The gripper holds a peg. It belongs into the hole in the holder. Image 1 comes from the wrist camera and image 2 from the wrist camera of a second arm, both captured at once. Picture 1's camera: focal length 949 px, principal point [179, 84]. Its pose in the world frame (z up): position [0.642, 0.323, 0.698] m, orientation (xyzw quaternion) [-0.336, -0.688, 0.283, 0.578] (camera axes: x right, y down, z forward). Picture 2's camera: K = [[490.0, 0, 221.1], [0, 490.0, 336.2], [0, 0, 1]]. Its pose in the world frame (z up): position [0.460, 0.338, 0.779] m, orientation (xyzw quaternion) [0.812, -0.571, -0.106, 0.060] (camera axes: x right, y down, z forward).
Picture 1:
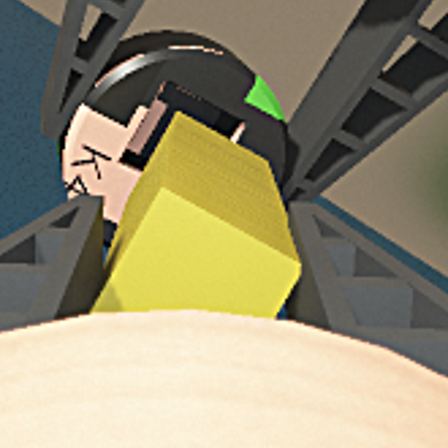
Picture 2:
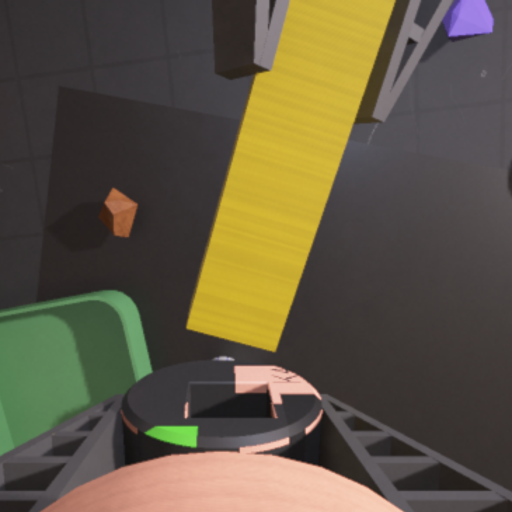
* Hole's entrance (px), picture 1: [182, 143]
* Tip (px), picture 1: [197, 179]
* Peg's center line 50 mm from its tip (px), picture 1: [195, 238]
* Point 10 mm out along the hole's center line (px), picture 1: [191, 157]
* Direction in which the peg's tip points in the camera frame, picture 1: [0.03, -0.11, 0.99]
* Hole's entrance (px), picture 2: [229, 398]
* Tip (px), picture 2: [229, 326]
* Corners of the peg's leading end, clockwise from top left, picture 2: [190, 303], [265, 324], [275, 351], [186, 328]
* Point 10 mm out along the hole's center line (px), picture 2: [229, 365]
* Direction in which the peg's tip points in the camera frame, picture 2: [-0.27, 0.91, 0.31]
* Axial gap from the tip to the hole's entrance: 21.0 mm
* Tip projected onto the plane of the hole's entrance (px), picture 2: [229, 395]
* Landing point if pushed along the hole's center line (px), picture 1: [178, 150]

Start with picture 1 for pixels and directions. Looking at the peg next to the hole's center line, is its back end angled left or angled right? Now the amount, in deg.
Left, 12.9°

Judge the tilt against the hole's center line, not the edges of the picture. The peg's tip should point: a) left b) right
a

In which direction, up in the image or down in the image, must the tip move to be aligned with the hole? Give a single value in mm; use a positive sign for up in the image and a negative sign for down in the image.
1.6

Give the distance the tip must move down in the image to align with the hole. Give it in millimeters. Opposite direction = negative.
-1.6

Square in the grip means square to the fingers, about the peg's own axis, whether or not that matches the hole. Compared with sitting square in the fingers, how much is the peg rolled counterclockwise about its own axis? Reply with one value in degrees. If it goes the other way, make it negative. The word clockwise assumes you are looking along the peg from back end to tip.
-27.5

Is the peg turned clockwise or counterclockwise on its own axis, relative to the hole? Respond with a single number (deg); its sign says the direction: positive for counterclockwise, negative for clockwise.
1.0

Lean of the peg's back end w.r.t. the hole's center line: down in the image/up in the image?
Up

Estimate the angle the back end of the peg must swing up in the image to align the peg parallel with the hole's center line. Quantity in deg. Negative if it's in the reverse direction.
-9.3
